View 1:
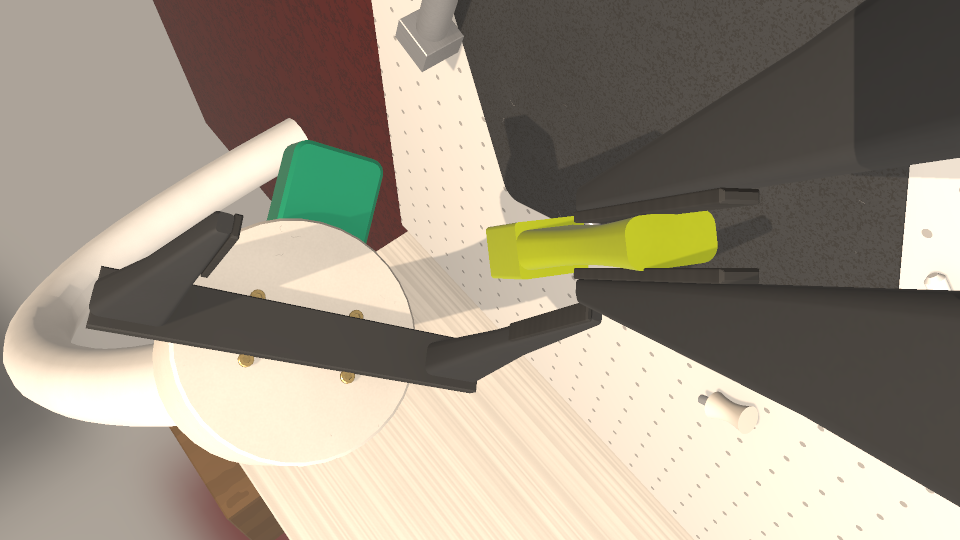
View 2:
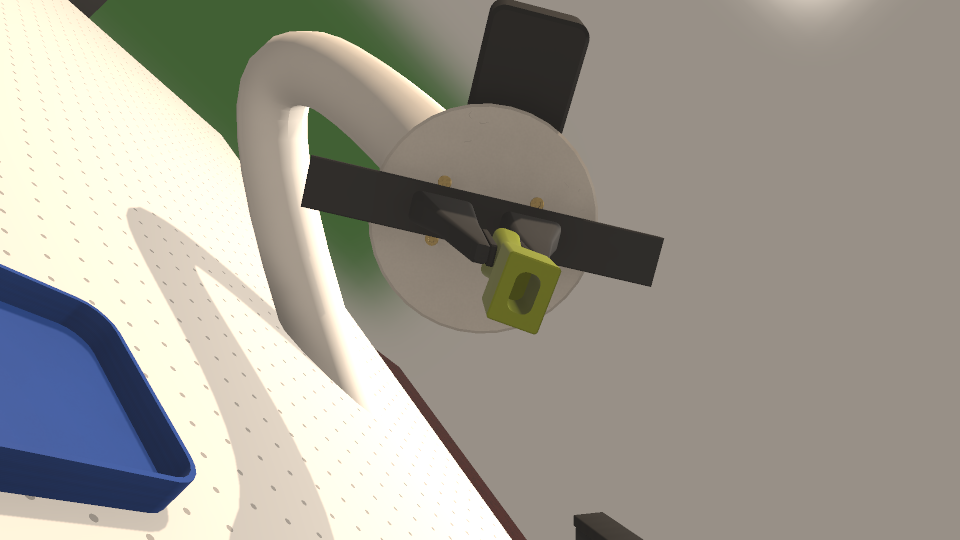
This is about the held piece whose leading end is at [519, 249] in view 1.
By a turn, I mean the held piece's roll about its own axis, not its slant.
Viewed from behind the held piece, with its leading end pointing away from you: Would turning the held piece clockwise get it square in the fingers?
Yes
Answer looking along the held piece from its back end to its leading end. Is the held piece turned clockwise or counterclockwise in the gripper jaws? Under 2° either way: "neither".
Counterclockwise
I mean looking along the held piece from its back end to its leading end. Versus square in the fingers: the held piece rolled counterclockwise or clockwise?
Counterclockwise
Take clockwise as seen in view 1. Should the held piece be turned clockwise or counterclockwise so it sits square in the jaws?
Clockwise
